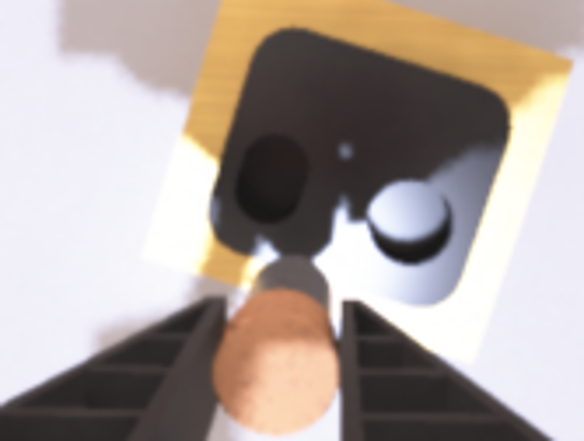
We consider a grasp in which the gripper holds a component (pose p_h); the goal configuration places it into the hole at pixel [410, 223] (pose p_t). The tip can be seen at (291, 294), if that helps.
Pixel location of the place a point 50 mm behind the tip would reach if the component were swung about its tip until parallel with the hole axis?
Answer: (279, 372)

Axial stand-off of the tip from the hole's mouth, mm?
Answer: Can't tell exactly when looking along the axis: about 24 to 49 mm. A side view would settle it.

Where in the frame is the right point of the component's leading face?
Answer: (323, 295)

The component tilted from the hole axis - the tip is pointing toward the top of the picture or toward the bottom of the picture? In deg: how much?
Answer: down, 1 degree

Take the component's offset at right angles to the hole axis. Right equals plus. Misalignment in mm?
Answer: -28 mm

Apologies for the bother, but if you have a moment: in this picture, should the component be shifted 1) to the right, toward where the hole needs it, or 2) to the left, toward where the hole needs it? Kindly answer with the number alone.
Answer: 1

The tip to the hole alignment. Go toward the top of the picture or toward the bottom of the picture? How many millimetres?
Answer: up, 9 mm

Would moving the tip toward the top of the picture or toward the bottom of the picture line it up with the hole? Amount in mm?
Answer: up, 9 mm

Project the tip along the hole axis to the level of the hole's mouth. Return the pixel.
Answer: (296, 259)
